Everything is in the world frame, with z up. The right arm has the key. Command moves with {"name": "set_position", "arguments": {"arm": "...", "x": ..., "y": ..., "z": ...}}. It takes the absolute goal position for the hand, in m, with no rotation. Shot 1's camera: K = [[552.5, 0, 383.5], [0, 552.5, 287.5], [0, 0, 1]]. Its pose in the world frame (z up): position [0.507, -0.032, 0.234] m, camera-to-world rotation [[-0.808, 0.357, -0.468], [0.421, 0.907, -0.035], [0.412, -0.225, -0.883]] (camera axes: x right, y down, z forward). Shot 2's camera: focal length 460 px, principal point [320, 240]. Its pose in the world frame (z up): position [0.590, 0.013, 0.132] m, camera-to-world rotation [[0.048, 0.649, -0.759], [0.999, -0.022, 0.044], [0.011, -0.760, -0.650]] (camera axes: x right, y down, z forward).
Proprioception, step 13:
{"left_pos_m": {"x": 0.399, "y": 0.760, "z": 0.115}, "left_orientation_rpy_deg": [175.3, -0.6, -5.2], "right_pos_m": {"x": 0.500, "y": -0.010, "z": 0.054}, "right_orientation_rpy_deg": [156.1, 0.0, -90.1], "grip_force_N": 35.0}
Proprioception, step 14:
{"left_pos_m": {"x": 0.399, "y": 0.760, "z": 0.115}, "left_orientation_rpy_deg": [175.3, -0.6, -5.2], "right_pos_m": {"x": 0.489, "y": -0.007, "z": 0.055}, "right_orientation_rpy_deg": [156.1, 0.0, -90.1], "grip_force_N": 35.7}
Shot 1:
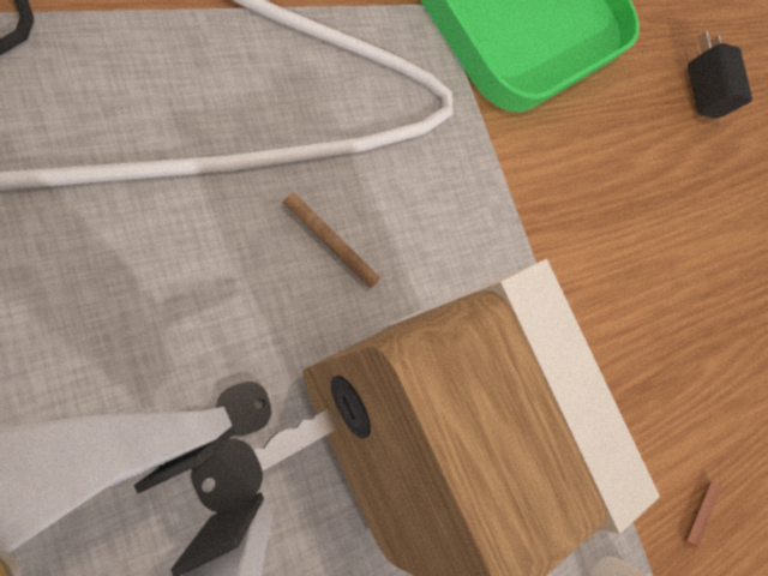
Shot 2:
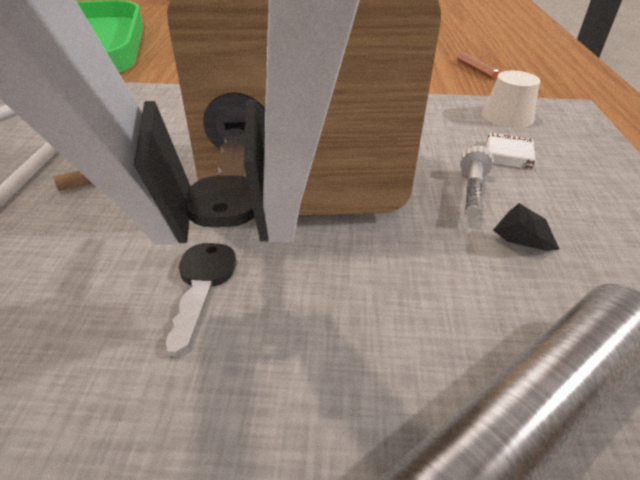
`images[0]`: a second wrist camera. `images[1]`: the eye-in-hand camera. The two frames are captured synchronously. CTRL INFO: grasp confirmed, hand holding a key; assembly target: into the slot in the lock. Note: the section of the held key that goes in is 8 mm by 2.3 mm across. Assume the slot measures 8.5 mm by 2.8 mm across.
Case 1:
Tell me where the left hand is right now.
{"x": 0.399, "y": 0.760, "z": 0.115}

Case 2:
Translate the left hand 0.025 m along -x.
{"name": "set_position", "arguments": {"arm": "left", "x": 0.374, "y": 0.760, "z": 0.115}}

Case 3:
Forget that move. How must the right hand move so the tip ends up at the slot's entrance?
{"name": "set_position", "arguments": {"arm": "right", "x": 0.485, "y": -0.007, "z": 0.055}}
